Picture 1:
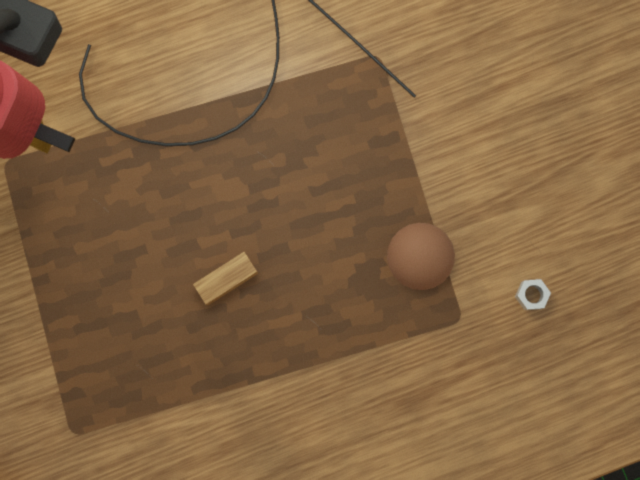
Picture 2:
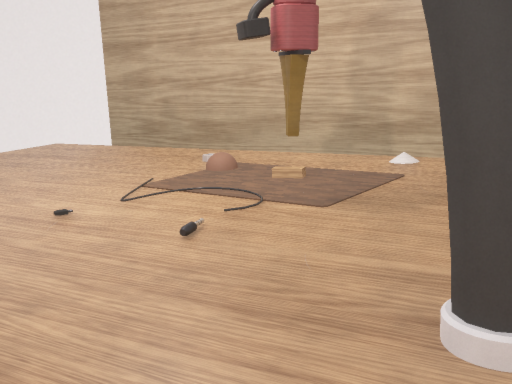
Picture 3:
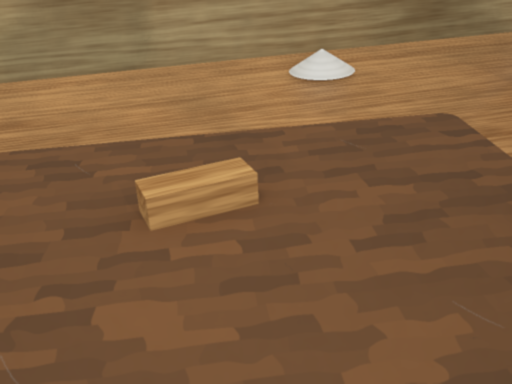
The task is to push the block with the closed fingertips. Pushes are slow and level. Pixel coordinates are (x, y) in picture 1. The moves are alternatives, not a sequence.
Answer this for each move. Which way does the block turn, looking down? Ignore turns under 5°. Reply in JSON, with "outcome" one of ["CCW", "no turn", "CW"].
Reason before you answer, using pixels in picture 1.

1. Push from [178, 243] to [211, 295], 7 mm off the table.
Center of mass: [226, 278]
Looking along the push, its line passes 19 mm right of the center of mass.
Pushing on the right turns it counterclockwise.
Answer: {"outcome": "CCW"}

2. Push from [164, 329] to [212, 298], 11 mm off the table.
Center of mass: [226, 278]
Looking along the push, its line passes 9 mm right of the center of mass.
Pushing on the right turns it counterclockwise.
Answer: {"outcome": "CCW"}

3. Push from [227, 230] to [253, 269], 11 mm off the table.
Center of mass: [226, 278]
Looking along the push, its line passes 25 mm left of the center of mass.
Pushing on the left turns it clockwise.
Answer: {"outcome": "CW"}
